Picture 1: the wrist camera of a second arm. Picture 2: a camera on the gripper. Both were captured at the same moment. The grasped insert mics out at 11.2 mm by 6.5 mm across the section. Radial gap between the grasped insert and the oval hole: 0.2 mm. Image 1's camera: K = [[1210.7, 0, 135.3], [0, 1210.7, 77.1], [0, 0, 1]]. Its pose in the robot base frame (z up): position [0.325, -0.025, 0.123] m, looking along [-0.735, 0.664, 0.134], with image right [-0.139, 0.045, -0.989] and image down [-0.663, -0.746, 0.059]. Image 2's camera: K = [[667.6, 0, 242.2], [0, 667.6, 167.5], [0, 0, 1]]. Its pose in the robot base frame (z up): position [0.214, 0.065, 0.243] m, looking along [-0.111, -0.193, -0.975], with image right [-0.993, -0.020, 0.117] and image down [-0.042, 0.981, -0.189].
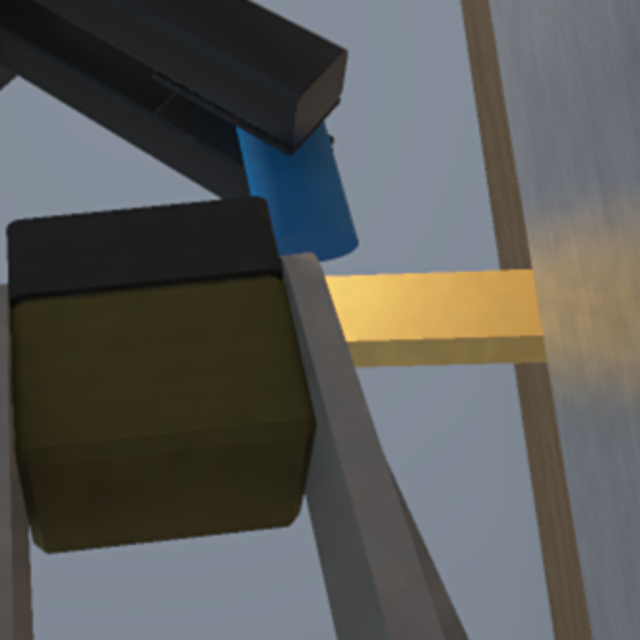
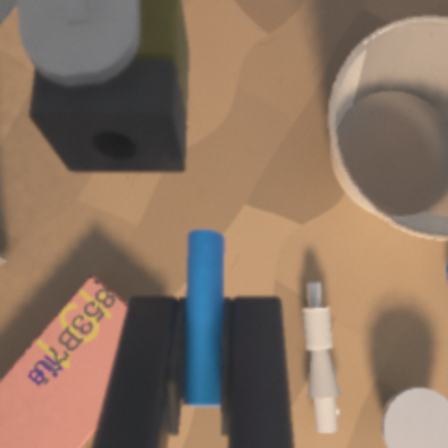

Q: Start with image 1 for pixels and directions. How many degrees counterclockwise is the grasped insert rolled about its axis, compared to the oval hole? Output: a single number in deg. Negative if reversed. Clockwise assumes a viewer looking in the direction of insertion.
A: 6
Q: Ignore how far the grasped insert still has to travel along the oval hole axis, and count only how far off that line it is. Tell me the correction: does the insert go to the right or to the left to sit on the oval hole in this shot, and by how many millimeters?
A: To the left, 18.4 millimeters
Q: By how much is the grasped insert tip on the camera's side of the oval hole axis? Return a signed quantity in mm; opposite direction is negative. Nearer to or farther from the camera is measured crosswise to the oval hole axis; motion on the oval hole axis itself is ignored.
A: -16.1
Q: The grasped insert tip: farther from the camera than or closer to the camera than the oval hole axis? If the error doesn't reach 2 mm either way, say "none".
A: Farther
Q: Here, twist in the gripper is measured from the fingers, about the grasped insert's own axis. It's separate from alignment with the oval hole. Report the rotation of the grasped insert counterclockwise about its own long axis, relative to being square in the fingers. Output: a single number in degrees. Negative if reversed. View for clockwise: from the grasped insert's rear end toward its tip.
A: 6
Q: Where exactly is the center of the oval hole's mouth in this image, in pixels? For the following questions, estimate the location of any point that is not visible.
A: [139, 268]
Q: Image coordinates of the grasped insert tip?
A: [311, 247]
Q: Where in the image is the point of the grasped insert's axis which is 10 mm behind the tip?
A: [294, 178]
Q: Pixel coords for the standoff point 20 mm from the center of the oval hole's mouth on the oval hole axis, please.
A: [120, 118]
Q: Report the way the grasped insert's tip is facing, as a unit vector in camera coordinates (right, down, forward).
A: [0.11, 0.73, -0.68]
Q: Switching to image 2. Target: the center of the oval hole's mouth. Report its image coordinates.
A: [115, 146]
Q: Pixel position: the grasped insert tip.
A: [206, 237]
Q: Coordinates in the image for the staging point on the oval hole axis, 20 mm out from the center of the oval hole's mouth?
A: [106, 273]
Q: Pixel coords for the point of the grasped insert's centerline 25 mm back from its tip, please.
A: [203, 382]
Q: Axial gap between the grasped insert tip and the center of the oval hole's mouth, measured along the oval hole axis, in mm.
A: 9.4 mm
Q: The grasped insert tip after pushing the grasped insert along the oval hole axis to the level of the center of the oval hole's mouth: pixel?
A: [207, 187]
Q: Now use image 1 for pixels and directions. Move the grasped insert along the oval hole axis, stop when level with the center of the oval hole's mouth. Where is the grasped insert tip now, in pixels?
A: [328, 318]
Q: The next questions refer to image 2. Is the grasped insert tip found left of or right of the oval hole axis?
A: Right
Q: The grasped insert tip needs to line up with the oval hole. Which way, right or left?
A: Left
